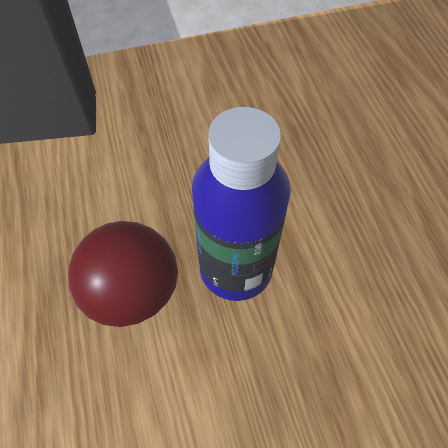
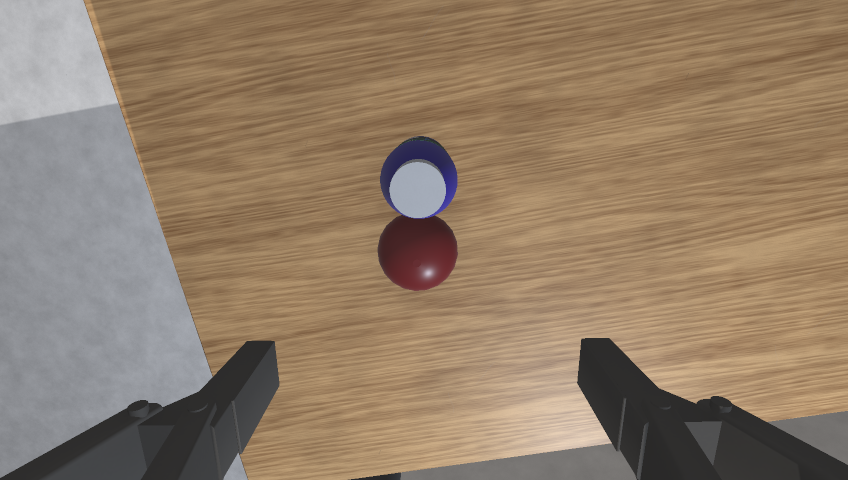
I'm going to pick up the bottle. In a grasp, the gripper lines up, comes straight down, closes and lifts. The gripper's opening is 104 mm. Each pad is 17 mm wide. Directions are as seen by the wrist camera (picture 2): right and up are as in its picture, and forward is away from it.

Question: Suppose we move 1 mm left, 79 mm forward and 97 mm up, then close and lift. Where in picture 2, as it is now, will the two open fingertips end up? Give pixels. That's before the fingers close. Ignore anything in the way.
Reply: [326, 137] and [523, 135]

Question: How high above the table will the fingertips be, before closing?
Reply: 101 mm

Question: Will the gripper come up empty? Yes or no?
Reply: Yes

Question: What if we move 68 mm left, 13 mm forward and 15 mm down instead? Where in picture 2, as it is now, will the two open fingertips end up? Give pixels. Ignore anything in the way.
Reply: [108, 392] and [385, 390]

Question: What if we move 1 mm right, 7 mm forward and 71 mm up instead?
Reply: [286, 160] and [574, 157]
